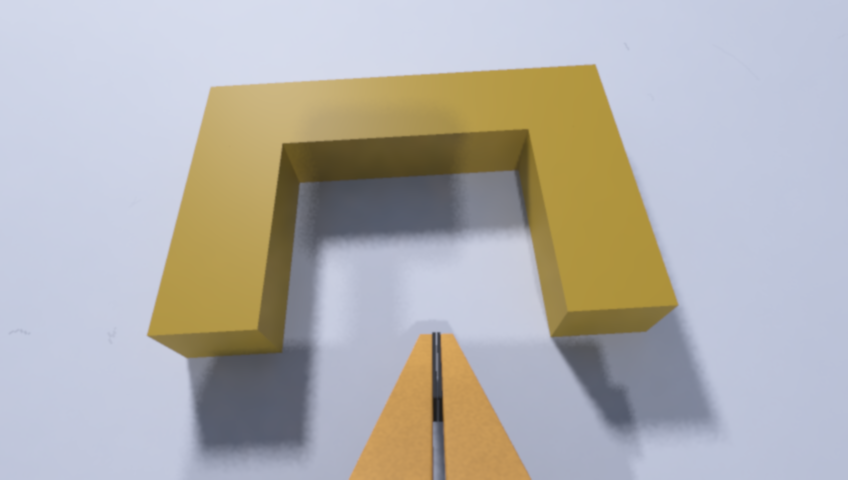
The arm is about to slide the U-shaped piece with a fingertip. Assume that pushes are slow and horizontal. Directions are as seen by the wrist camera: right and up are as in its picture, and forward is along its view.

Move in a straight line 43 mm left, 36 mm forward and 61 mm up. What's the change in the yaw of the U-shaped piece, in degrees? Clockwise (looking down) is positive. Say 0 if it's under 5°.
15
